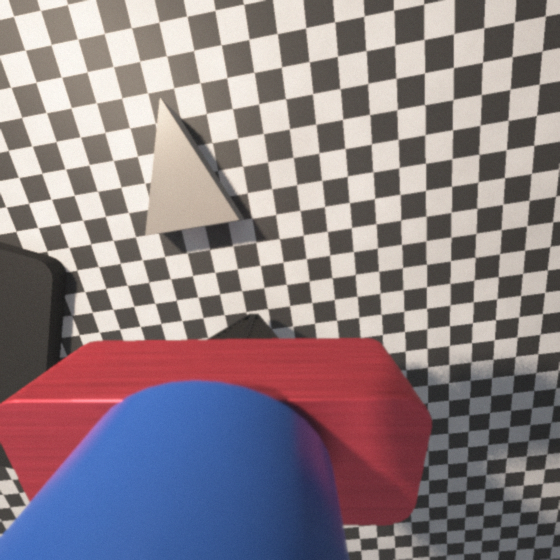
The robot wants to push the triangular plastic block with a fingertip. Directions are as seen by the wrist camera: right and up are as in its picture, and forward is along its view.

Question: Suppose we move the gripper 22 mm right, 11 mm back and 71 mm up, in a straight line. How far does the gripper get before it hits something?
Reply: All the way

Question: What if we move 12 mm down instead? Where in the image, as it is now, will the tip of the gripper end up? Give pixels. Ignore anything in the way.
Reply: (254, 339)

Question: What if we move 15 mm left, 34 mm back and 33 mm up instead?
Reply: (211, 252)
